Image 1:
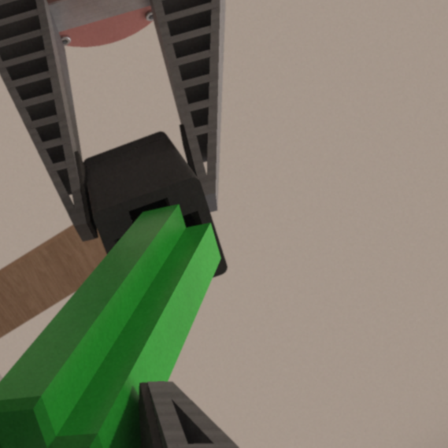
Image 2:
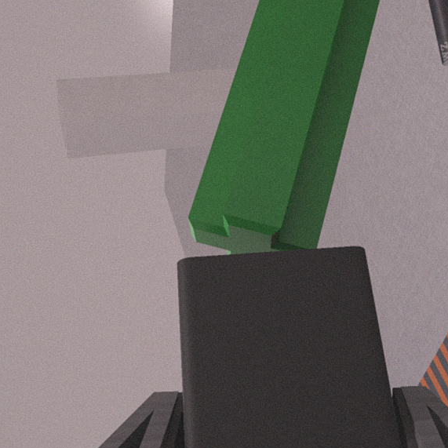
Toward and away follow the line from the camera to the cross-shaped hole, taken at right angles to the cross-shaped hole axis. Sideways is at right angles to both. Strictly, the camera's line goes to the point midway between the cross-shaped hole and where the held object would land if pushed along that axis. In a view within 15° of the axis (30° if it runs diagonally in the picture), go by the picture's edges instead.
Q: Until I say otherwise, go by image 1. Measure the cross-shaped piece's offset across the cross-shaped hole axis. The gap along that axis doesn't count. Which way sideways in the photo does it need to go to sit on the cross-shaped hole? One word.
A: left

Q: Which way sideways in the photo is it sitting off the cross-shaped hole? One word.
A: right

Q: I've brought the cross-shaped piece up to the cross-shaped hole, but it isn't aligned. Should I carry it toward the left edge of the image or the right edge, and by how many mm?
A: The left edge, 2.6 mm

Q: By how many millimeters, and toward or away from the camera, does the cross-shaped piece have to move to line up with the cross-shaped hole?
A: 0.8 mm away from the camera.

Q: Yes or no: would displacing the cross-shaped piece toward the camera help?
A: No

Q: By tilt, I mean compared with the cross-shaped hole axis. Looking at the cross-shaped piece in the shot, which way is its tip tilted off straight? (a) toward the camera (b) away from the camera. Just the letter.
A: b

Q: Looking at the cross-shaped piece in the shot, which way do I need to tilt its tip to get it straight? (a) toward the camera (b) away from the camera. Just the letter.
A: a

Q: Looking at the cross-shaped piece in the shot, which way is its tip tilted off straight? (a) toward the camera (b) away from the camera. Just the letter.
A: b

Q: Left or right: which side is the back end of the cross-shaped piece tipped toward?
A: Left
